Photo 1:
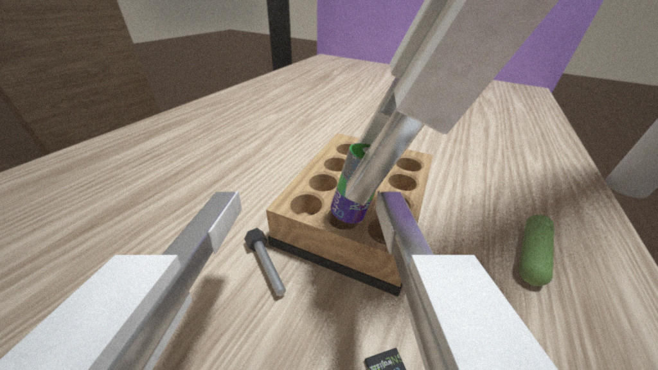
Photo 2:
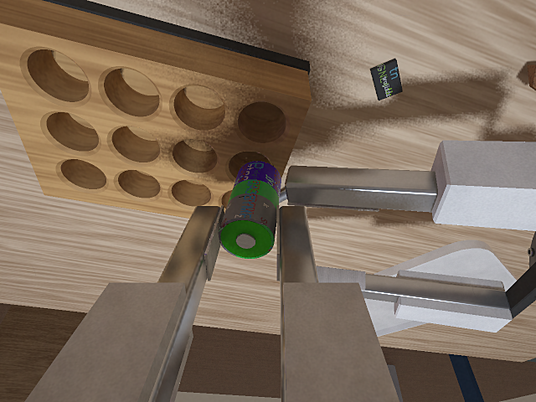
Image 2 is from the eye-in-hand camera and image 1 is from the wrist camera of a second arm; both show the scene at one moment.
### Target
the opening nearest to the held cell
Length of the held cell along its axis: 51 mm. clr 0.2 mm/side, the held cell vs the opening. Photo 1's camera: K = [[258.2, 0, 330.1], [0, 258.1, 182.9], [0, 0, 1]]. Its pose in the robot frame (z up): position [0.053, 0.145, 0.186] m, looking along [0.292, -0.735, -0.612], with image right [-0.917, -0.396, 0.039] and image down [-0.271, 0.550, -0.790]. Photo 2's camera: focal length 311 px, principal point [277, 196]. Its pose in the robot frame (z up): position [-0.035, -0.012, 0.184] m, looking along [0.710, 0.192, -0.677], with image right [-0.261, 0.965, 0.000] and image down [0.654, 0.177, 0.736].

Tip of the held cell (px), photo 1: [347, 210]
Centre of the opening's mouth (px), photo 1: [344, 215]
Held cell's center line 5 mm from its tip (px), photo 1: [349, 205]
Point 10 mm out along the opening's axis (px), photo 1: [345, 205]
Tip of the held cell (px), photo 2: [259, 180]
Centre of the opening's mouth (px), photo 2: [249, 170]
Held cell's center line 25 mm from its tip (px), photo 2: [253, 206]
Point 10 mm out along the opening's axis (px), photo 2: [248, 181]
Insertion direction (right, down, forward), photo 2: [0.00, -0.74, 0.68]
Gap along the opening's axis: 11.2 mm
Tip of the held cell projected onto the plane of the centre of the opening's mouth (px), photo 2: [259, 167]
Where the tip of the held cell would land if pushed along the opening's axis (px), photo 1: [346, 221]
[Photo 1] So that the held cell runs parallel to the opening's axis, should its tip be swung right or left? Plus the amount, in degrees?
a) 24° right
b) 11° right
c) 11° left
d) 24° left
b
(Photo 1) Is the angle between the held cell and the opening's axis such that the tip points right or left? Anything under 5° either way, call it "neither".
Left
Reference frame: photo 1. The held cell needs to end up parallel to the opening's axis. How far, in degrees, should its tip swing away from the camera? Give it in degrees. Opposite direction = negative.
+4
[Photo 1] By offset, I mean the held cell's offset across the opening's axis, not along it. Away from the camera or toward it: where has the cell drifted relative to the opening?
Toward it
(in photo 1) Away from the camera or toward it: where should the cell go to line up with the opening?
Away from it
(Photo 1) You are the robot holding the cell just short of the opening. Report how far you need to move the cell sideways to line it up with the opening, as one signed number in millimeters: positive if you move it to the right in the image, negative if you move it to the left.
-2.2 mm
